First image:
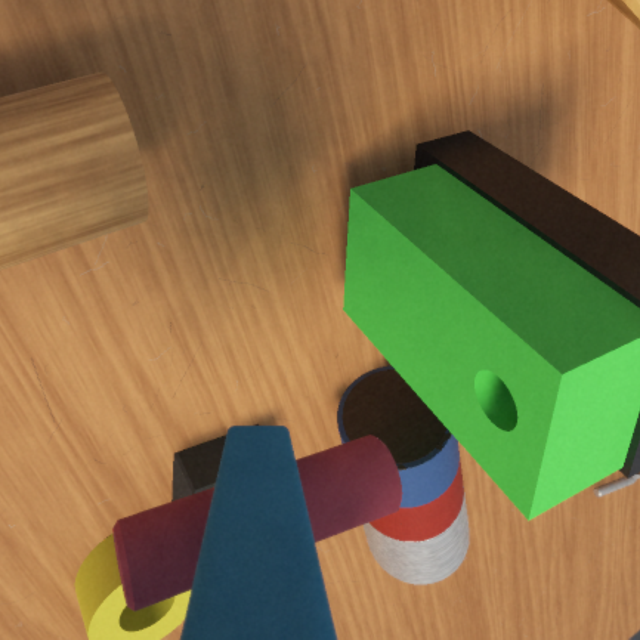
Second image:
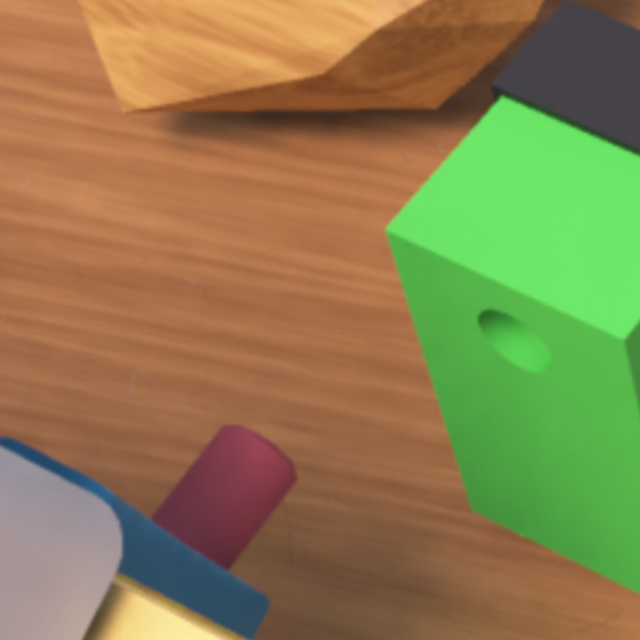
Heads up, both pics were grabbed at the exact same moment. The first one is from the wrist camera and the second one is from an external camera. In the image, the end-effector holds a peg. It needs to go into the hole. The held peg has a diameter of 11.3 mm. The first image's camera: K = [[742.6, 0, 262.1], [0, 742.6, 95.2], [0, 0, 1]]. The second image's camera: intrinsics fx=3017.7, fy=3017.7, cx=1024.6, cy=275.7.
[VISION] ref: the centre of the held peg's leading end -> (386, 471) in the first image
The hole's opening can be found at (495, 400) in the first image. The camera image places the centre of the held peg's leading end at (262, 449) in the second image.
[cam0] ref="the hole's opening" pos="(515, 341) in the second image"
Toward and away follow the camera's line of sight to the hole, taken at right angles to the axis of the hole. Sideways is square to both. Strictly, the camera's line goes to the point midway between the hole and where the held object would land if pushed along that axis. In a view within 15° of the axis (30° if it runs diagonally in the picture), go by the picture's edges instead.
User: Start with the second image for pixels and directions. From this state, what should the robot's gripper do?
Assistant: Swing the peg's tail end 3° left and 5° toward the camera, pivoting on its tip. Shift the peg 15 mm right and 3 mm away from the camera. Then guide it straight in.
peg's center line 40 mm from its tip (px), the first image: (133, 561)
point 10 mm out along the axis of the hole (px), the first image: (454, 419)
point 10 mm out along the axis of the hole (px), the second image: (469, 396)
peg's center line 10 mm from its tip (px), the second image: (213, 513)
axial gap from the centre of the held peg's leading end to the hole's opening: 34 mm
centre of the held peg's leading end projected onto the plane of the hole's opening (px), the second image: (428, 258)
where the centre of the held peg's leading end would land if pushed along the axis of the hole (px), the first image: (546, 394)
